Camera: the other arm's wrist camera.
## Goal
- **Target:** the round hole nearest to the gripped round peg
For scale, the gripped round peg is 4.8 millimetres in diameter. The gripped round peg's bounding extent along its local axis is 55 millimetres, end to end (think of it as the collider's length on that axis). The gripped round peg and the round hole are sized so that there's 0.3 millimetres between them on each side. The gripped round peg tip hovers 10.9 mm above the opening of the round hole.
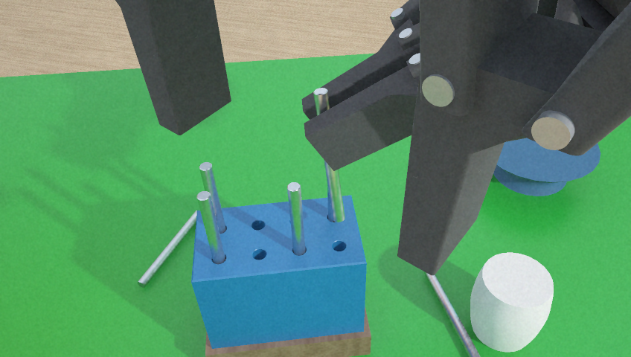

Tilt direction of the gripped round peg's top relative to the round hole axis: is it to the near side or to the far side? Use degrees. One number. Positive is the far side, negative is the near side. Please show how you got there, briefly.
If it were straight, the gripped round peg would be seen about 43° from end-on
It's seen about 50° from end-on
Its top leans 50 - 43 = 7° to the far side, so its tip points to the near side
Answer: 7
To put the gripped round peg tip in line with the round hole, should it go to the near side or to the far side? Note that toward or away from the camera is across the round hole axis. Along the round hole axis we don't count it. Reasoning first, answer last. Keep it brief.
Tip at (339, 218), round hole at (339, 245)
Gap along the axis ≈ 10.9 mm
Pushed straight in, it lands at (339, 237)
Its miss has a component of 8.3 px to the far side
Scale that way ≈ 1.9 px/mm
Offset = 8.3 / 1.9 = 4.4 mm
Answer: Near side
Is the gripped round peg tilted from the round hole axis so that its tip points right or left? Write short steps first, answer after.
Tip at (339, 218)
50 mm back along its center line: (322, 104)
If it were straight, that would be at (337, 113)
The difference has a component of 15.4 px left
At about 3.02 px/mm, that's 15.4 / 3.02 = 5.1 mm
Its top leans asin(5.1 / 50) = 6° that way, so its tip points right
Answer: Right
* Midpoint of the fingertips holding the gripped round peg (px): (317, 134)
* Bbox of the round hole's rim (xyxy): [332, 240, 346, 251]
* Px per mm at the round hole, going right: 2.5
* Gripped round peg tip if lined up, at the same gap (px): (338, 227)
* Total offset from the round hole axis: 4.3 mm
